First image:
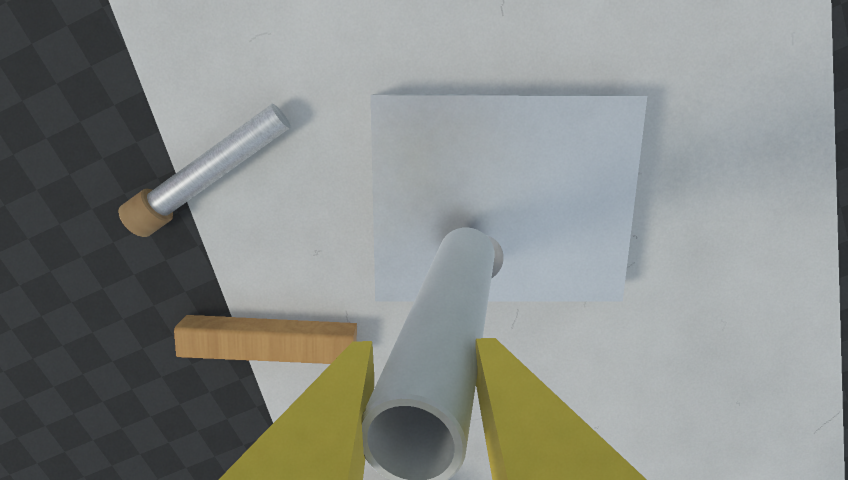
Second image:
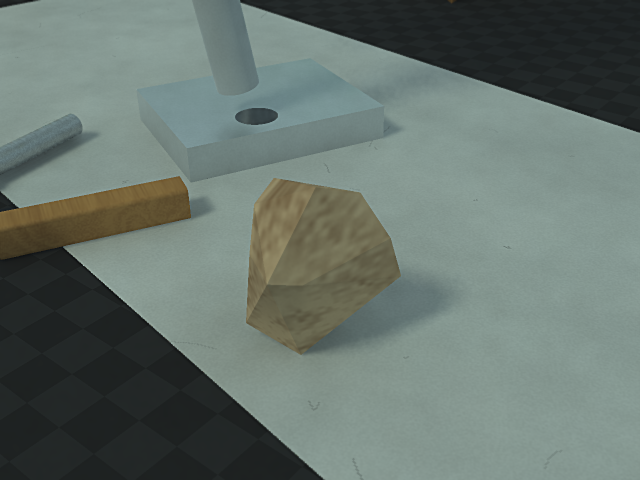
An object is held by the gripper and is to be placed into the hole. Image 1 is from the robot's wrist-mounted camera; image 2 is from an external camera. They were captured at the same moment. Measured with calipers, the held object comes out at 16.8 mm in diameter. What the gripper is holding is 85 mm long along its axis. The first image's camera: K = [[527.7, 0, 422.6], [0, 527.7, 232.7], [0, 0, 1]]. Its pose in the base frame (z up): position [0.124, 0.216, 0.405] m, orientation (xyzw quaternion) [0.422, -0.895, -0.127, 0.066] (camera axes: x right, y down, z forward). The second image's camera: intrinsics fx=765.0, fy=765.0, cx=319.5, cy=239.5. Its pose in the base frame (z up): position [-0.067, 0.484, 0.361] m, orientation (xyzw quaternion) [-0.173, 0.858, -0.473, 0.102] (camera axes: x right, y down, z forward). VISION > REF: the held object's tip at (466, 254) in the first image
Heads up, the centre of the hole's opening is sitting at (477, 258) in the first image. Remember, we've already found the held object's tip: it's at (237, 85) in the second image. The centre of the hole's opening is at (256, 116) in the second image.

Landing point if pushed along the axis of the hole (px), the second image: (239, 113)

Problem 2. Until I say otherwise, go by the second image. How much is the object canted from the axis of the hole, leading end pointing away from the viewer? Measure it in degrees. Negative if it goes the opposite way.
5

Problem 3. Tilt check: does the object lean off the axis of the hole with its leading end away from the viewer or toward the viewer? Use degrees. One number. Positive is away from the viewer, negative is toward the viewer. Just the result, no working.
5
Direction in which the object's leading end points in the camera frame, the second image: [0.17, 0.78, 0.61]
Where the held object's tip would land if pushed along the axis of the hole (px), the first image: (463, 242)
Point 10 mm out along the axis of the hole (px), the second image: (255, 91)
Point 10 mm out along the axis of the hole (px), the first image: (481, 269)

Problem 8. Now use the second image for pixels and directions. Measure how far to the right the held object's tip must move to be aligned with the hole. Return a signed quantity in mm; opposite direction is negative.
6.5

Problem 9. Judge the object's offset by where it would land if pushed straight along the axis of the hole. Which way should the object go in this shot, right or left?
It should go right.
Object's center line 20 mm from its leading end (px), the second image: (225, 36)
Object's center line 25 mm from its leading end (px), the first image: (457, 286)

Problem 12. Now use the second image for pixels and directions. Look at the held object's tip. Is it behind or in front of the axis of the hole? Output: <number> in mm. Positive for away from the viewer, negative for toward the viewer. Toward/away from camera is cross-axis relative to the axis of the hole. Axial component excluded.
3.5

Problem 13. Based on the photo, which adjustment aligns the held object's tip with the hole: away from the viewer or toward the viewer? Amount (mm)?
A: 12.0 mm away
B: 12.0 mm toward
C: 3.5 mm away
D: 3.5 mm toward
D
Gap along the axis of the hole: 11.8 mm

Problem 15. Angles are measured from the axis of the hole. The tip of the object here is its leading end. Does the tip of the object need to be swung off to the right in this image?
No.

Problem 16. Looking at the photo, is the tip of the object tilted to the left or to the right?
To the right.

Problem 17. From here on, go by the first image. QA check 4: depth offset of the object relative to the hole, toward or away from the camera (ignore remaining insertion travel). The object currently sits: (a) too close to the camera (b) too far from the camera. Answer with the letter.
a

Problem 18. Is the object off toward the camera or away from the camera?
toward the camera
